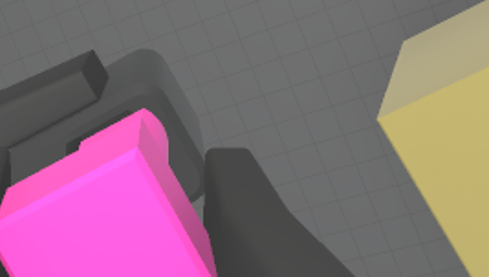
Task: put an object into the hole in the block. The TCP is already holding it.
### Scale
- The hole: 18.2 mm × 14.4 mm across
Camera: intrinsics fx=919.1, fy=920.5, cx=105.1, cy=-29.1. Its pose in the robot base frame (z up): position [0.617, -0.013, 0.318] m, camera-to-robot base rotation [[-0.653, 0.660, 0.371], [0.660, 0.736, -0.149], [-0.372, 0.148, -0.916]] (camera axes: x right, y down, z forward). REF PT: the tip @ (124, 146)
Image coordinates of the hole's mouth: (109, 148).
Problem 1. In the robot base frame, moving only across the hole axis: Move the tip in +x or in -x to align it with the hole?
+x
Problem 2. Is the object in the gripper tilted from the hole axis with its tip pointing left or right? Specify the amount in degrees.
right, 1°
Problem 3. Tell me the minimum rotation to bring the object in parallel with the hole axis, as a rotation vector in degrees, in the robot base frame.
[-1, -1, 0]
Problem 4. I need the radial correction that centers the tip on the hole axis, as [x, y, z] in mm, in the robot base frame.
[3.3, -1.0, 1.2]
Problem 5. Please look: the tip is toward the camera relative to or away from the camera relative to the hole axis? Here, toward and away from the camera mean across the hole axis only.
toward
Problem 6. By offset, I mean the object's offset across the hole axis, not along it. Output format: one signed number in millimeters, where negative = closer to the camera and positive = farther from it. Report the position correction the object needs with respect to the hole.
2
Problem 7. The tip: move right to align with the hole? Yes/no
no
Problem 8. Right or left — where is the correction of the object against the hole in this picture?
Left
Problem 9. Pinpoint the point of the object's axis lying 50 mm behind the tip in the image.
(107, 242)
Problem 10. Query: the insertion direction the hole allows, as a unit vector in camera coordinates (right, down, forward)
[0.05, -0.10, 0.99]
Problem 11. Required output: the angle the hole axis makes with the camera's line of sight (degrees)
17°
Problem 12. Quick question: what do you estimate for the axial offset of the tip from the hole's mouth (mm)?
4 mm
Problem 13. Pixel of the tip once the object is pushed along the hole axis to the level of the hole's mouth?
(125, 140)
